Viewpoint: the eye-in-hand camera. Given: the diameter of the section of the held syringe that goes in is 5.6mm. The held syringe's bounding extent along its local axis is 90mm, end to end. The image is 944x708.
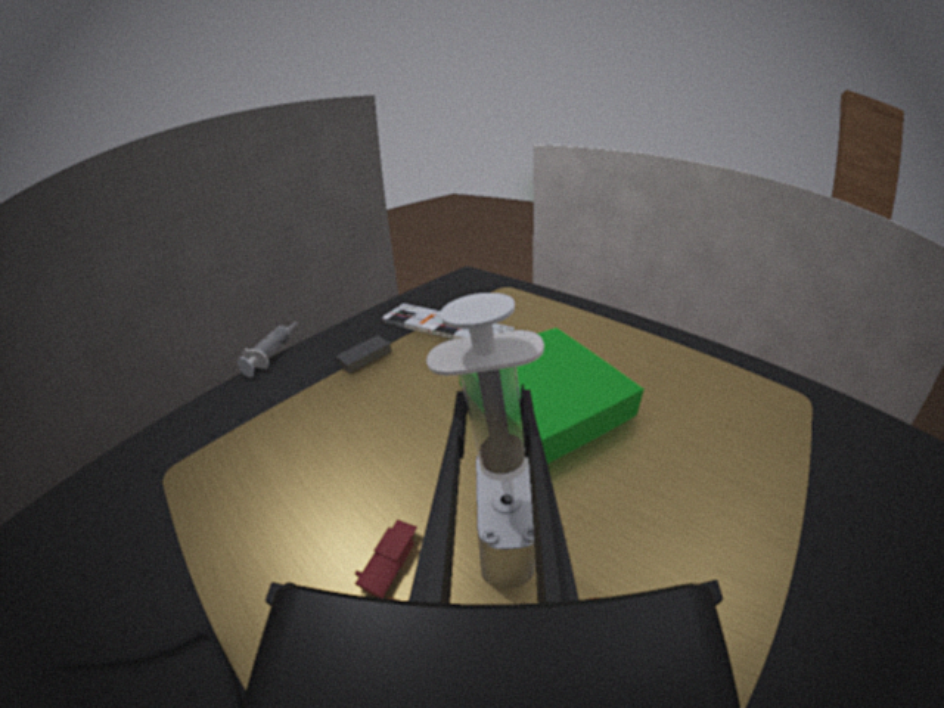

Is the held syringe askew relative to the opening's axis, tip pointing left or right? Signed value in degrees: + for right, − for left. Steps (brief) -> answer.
Tip at (509, 497)
50 mm back along its center line: (495, 411)
If it were straight, that would be at (512, 414)
The difference has a component of 17.0 px left
At about 2.81 px/mm, that's 17.0 / 2.81 = 6.0 mm
Its upper end leans asin(6.0 / 50) = 7° that way, so its tip points right
Answer: 7
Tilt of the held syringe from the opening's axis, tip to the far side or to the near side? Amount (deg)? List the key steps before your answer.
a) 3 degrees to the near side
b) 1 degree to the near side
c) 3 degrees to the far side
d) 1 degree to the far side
Tip at (509, 497)
50 mm back along its center line: (495, 411)
If it were straight, that would be at (512, 414)
The difference has a component of 4.3 px to the far side
At about 1.87 px/mm, that's 4.3 / 1.87 = 2.3 mm
Its upper end leans asin(2.3 / 50) = 3° that way, so its tip points to the near side
Answer: a
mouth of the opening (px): (506, 499)
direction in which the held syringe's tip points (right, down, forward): [0.17, 0.86, 0.49]
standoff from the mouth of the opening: 2.6 mm
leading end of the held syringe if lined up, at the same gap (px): (506, 496)
